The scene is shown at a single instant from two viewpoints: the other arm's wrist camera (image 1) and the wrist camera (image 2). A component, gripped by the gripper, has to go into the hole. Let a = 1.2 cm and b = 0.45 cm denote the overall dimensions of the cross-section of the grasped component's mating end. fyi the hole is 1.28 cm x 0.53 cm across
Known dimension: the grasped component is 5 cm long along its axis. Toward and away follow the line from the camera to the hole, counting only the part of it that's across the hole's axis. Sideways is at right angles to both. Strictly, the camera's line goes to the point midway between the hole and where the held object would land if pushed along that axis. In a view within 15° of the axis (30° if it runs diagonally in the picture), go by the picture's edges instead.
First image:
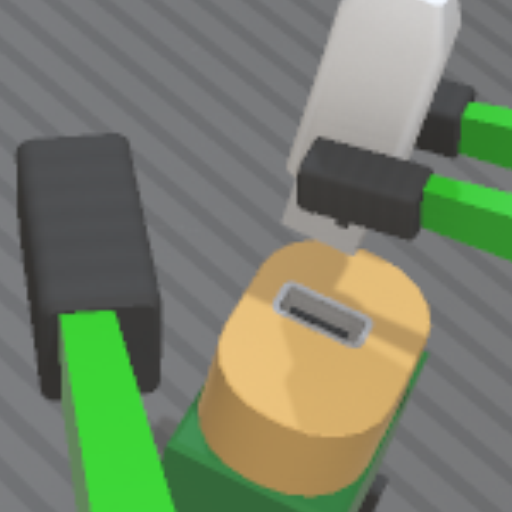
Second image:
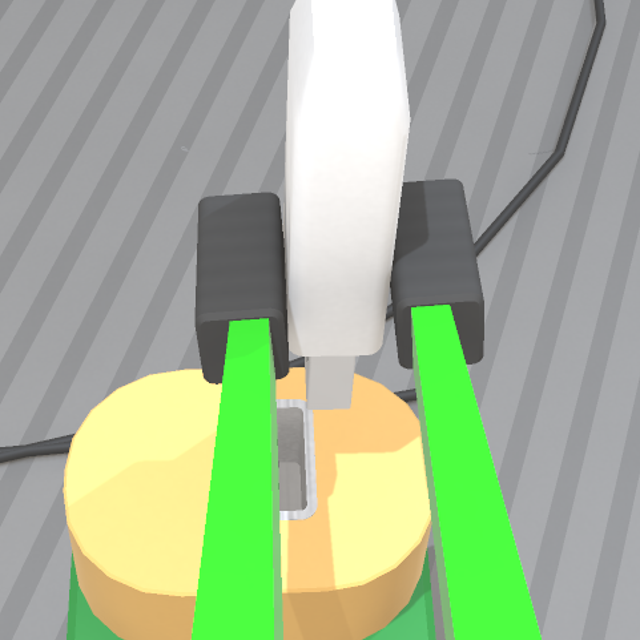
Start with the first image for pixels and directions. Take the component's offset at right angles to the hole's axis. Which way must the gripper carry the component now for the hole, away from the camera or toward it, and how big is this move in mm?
Toward the camera, 5 mm.
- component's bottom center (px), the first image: [322, 232]
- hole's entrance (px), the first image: [322, 314]
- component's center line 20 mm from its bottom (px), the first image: [356, 137]
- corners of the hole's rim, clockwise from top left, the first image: [290, 285], [367, 321], [355, 344], [277, 307]
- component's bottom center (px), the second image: [326, 361]
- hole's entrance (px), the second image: [280, 458]
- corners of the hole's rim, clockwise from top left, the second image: [255, 408], [303, 407], [307, 510], [257, 511]
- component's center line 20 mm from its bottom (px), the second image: [335, 244]
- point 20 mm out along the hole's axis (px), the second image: [284, 354]
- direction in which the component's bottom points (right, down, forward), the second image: [-0.08, 0.61, 0.79]
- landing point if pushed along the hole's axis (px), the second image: [321, 418]
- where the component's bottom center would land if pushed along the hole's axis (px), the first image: [304, 281]
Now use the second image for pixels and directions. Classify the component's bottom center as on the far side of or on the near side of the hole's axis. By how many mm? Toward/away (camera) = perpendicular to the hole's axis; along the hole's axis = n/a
5 mm to the far side
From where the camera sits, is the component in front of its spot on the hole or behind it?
behind
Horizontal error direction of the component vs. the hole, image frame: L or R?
R
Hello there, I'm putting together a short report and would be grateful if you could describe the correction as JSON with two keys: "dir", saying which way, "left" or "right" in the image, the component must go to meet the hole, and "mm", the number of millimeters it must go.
{"dir": "left", "mm": 4}
